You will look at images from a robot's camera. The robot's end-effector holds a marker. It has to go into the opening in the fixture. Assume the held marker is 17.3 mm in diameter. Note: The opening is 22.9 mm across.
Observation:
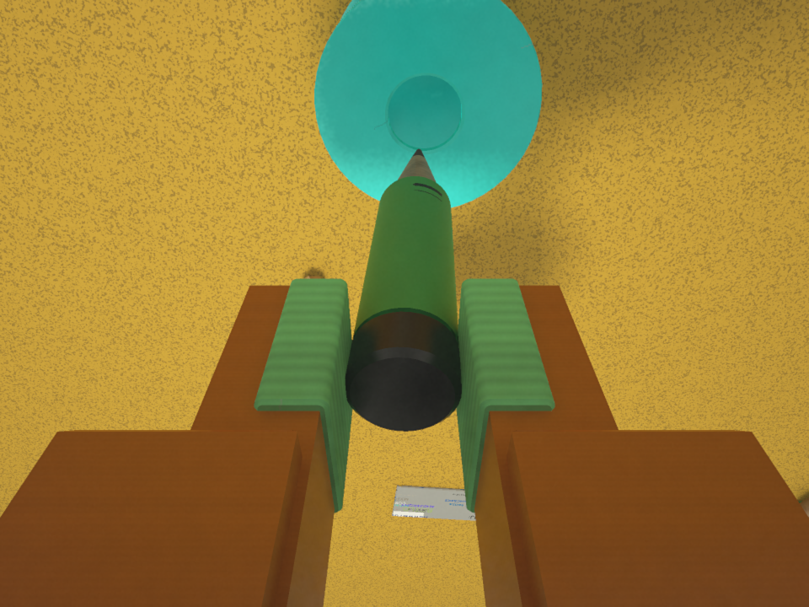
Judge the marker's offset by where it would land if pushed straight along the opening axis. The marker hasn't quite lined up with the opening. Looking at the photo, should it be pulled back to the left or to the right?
It should be pulled back to the right.
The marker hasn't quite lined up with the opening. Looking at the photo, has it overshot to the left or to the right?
It has overshot to the left.
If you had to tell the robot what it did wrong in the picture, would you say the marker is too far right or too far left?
I'd say it's too far left.
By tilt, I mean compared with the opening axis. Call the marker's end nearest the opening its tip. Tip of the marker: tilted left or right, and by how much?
Right by 3°
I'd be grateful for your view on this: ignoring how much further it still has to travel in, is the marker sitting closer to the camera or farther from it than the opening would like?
farther
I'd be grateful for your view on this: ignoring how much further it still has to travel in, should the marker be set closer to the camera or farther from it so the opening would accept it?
closer
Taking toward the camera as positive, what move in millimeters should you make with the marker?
7.3 mm
